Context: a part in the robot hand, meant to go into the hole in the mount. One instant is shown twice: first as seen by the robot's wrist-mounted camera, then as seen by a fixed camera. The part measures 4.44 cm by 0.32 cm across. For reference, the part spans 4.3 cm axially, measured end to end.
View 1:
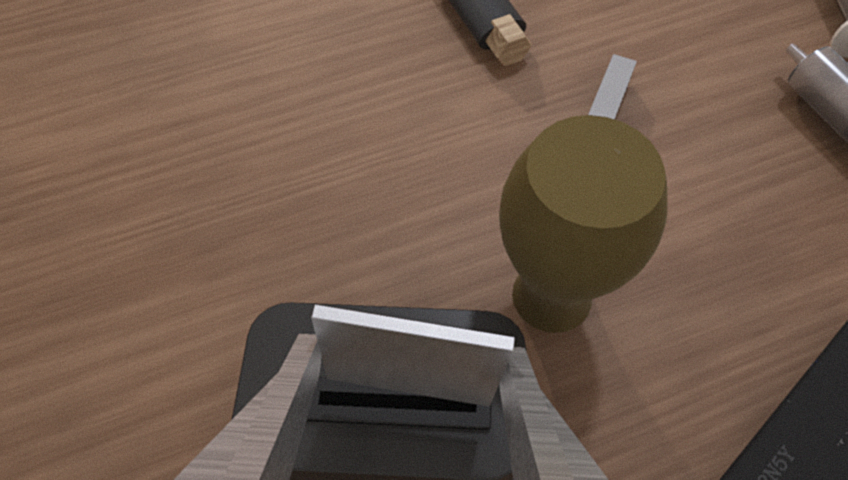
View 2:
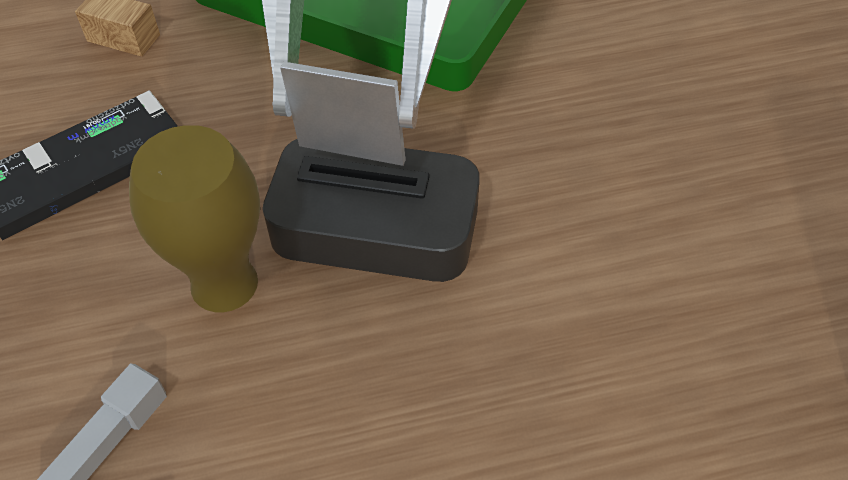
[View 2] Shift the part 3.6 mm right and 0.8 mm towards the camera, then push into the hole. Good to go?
No. Swing the part's upper end 3 degrees right, pivoting on its leading end. Twist it 6 degrees counterclockwise, as seen from its upper end. Then make that move, and guide it straight in.
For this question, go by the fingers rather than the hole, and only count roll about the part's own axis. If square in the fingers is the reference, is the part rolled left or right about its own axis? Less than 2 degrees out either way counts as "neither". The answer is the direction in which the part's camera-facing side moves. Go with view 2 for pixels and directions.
Left
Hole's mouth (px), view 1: (397,401)
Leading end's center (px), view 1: (409,387)
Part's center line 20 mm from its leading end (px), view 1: (410,362)
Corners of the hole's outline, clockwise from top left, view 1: (319,390), (476,398), (476,412), (318,405)
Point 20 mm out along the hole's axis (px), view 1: (394,379)
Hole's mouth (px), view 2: (363,174)
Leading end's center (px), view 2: (351,153)
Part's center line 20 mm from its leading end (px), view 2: (345,118)
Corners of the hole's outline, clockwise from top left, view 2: (311,163), (417,178), (415,186), (308,171)
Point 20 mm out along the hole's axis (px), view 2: (359,142)
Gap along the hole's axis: 12.9 mm
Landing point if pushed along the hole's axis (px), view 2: (354,174)
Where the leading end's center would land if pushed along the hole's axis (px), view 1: (410,401)
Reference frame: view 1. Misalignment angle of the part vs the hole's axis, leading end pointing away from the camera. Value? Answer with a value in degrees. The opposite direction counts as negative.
1
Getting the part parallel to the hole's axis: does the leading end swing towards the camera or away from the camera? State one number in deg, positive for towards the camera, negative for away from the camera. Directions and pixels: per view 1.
1
